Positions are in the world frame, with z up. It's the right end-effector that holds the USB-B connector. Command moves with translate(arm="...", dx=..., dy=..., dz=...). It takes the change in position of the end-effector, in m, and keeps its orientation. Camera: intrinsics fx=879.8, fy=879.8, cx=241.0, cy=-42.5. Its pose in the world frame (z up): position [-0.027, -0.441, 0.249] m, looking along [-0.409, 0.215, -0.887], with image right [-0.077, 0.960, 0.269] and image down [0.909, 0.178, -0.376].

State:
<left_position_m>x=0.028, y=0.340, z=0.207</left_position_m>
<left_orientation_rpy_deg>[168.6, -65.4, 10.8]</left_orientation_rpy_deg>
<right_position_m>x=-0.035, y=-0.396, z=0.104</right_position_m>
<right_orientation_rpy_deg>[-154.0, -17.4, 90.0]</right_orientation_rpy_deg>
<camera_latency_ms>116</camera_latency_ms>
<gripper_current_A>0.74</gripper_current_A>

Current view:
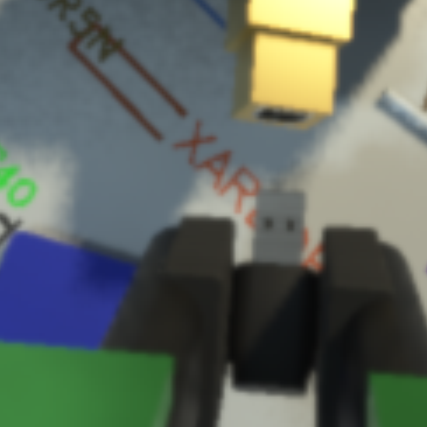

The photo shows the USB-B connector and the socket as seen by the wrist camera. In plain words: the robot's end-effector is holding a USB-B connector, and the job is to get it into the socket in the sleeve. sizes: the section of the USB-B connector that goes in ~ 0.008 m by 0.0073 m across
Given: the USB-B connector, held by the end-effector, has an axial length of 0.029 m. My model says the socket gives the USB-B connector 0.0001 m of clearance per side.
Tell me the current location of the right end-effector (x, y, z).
x=-0.035, y=-0.396, z=0.104
